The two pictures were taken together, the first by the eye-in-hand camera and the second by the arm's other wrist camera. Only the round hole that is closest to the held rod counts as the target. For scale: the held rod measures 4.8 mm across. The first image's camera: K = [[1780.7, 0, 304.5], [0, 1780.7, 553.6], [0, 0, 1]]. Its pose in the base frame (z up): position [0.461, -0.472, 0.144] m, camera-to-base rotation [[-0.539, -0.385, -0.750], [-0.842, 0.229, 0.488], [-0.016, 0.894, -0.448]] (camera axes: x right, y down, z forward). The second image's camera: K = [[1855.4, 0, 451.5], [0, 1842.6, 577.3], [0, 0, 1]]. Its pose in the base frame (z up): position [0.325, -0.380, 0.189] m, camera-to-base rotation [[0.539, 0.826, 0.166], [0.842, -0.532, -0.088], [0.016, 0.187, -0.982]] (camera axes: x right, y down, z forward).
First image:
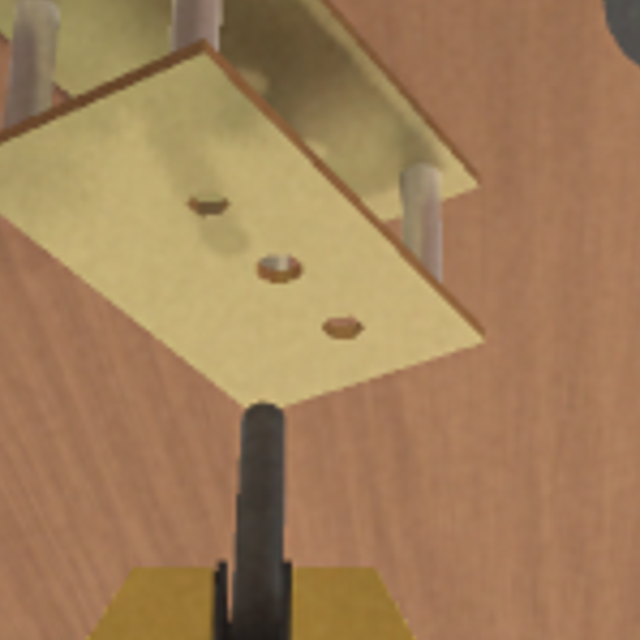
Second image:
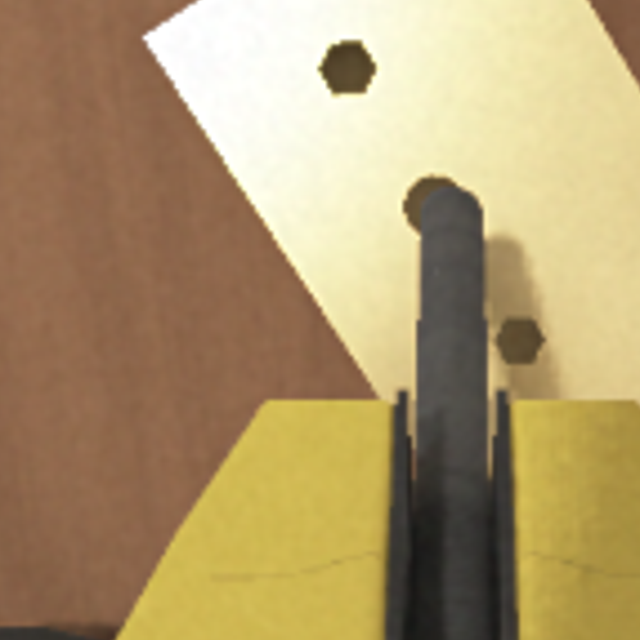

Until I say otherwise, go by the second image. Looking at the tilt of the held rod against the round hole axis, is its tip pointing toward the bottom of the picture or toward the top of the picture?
Up

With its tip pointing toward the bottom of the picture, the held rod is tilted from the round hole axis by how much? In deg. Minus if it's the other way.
-28

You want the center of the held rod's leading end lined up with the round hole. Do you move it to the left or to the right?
Left

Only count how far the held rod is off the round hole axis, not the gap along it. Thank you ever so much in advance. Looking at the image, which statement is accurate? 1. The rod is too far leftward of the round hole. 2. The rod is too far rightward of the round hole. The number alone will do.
2

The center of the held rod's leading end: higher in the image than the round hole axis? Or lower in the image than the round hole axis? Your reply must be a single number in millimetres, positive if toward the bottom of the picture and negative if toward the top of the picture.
0.8

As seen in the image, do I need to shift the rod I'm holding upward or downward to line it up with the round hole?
upward

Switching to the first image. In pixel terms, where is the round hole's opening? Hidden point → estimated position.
(278, 269)

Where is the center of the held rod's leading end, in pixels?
(263, 421)

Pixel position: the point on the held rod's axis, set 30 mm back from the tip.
(257, 586)

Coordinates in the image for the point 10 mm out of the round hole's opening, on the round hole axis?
(276, 343)

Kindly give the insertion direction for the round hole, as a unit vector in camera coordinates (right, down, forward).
[0.02, -0.89, 0.45]

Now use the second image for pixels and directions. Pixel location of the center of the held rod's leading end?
(452, 214)

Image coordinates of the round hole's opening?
(434, 206)

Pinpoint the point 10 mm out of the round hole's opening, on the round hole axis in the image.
(435, 205)

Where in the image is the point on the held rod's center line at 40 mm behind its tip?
(452, 537)

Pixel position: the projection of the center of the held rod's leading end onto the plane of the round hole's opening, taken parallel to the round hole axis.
(448, 216)

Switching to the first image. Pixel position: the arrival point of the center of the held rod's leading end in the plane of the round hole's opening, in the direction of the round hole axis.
(268, 264)

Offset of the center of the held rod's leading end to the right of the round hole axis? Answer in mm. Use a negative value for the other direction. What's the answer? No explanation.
-1.2

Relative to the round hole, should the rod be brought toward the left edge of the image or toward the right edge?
It should be brought toward the right edge.
